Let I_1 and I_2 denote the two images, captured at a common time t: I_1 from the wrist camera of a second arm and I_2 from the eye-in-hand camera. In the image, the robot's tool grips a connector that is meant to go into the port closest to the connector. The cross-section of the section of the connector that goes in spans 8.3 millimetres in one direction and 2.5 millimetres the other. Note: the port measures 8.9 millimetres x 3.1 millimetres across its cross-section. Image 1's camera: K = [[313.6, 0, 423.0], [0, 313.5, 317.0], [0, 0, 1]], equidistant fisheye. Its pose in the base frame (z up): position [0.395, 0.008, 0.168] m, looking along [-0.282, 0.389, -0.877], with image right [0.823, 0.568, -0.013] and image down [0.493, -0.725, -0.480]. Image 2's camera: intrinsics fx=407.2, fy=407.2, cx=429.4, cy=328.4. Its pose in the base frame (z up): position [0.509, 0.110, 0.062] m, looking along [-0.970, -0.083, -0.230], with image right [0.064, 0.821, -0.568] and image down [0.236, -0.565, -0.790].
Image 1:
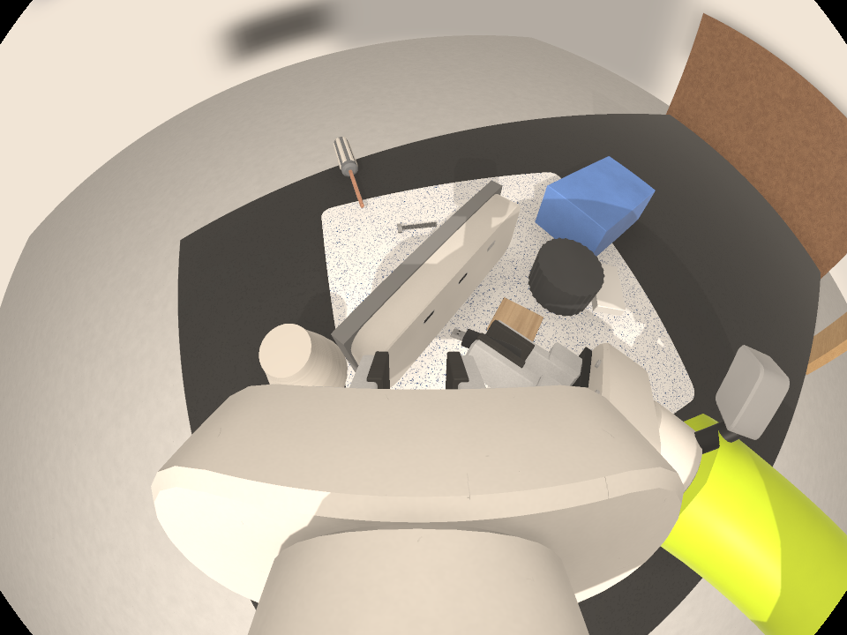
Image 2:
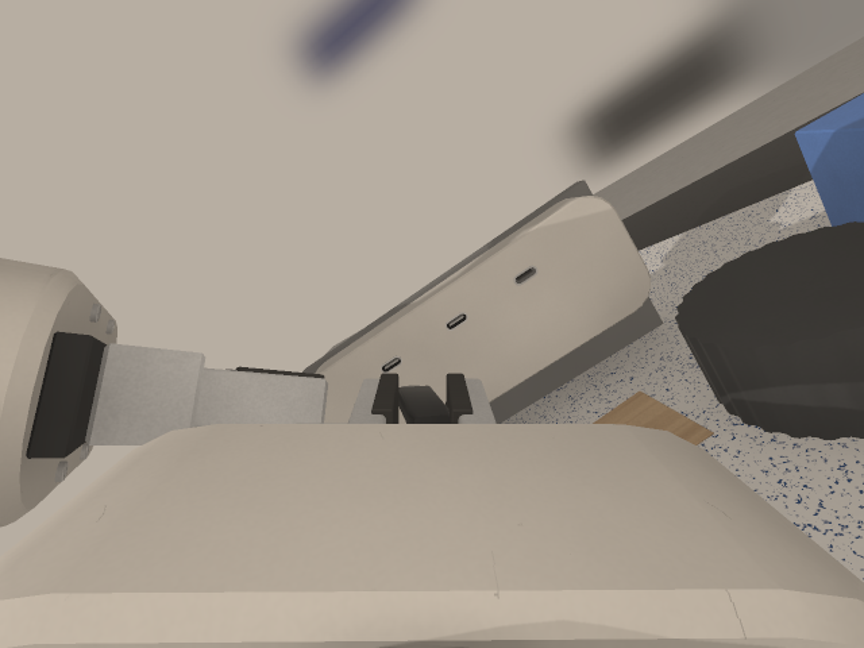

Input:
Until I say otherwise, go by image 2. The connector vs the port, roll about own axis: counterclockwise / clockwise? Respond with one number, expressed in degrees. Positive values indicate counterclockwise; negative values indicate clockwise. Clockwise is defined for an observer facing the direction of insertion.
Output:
-35

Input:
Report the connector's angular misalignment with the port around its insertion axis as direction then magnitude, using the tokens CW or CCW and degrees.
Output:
CW 35

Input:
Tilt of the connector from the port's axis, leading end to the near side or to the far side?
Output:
Far side

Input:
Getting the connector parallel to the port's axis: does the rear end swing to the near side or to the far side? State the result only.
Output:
Far side

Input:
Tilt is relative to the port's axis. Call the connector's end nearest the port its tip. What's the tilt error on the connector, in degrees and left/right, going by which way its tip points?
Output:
10° left

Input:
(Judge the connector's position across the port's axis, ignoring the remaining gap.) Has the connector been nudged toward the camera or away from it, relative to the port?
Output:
Away from it

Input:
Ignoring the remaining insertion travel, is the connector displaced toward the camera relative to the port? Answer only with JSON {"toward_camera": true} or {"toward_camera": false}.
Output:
{"toward_camera": false}
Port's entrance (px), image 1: [428, 317]
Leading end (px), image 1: [452, 332]
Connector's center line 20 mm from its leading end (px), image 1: [486, 345]
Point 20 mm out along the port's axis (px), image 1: [459, 337]
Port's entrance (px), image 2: [391, 364]
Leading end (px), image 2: [410, 388]
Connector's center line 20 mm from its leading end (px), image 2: [420, 403]
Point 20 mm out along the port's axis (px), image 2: [387, 384]
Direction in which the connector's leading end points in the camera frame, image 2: [-0.21, -0.11, 0.97]
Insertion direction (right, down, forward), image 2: [-0.02, -0.27, 0.96]
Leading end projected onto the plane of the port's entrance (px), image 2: [411, 375]
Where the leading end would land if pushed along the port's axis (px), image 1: [433, 319]

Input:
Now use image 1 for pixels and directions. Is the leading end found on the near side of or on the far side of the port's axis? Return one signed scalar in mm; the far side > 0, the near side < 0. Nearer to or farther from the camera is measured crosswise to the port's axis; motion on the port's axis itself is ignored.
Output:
9.4
